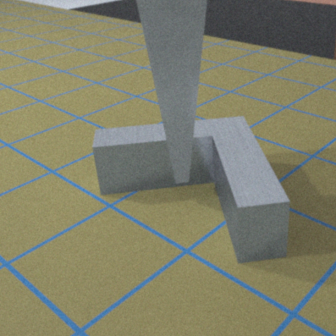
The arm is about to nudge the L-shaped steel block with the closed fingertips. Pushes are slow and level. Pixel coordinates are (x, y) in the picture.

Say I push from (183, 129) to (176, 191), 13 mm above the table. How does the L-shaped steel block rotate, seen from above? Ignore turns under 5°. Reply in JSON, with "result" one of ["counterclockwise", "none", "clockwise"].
{"result": "counterclockwise"}
